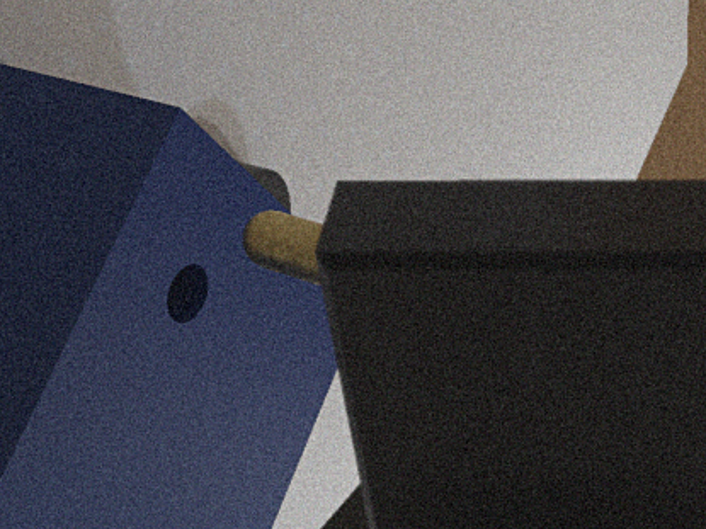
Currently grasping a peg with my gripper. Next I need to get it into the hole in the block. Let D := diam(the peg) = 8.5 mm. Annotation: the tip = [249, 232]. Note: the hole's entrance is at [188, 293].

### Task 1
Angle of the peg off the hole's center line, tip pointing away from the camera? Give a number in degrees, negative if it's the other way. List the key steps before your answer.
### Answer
If it were straight, the peg would be seen about 56° from end-on
It's seen about 53° from end-on
Its tail end leans 56 - 53 = 3° closer to the camera, so its tip points farther from the camera
Final answer: 3
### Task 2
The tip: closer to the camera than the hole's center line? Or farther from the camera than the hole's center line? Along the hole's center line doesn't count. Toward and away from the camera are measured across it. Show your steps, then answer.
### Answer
Tip at [249, 232], hole at [188, 293]
Gap along the axis ≈ 14.8 mm
Pushed straight in, it lands at [167, 209]
Its miss has a component of 44.8 px closer to the camera
Scale that way ≈ 4.14 px/mm
Offset = 44.8 / 4.14 = 10.8 mm
Final answer: Closer
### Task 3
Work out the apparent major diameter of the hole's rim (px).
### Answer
61
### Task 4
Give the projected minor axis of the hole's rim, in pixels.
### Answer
38
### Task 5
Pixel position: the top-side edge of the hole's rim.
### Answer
[197, 264]
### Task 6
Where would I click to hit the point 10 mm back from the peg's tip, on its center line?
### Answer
[305, 249]
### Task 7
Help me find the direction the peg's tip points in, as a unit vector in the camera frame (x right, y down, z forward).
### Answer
[-0.90, -0.28, 0.33]
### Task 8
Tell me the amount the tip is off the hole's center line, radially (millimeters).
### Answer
15.9
